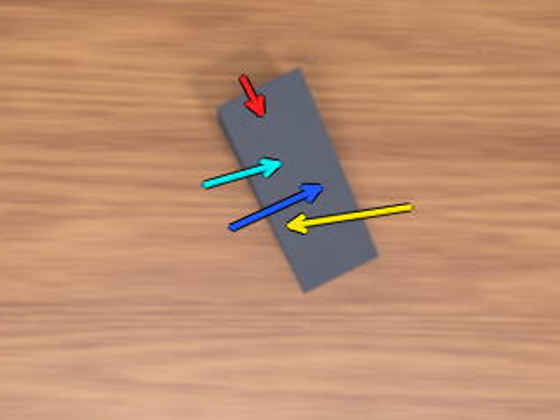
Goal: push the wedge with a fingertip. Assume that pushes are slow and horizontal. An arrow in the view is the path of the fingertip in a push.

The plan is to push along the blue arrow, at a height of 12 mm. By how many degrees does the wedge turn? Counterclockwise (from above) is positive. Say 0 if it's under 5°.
42
